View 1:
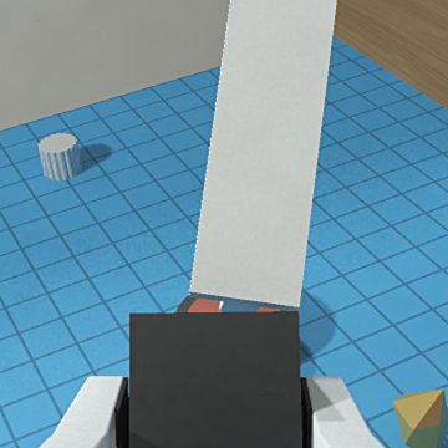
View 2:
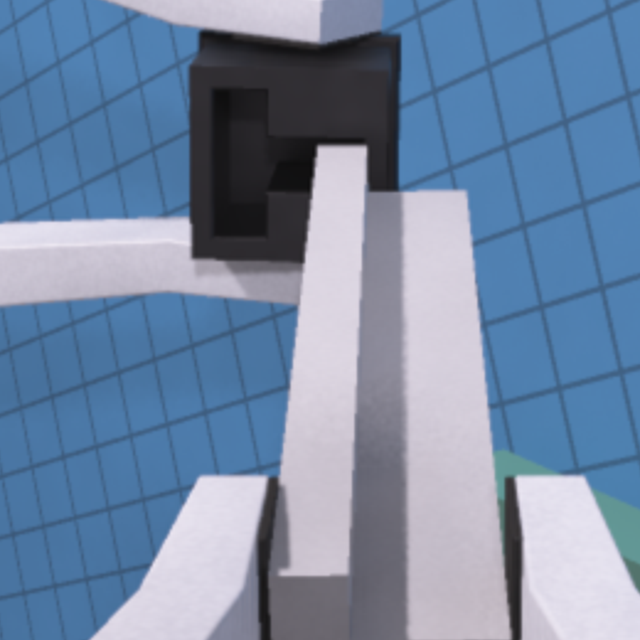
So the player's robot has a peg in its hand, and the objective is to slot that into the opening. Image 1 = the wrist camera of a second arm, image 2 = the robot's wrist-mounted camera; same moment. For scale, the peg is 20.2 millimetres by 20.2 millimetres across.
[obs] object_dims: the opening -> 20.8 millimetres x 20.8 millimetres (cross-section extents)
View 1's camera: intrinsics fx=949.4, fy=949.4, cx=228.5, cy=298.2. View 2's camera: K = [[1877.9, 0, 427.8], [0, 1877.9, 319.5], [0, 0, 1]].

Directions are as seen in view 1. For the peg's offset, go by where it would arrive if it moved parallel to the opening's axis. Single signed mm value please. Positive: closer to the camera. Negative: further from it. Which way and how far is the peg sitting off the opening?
-15.0
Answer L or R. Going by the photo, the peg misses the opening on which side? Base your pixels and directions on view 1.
R
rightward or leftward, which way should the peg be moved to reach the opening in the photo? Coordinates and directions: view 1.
leftward
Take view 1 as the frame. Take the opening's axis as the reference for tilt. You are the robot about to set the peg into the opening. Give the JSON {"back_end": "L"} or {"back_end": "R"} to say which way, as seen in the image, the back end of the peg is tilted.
{"back_end": "R"}
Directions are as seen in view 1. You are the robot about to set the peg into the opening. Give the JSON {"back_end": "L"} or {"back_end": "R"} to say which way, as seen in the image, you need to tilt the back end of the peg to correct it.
{"back_end": "L"}
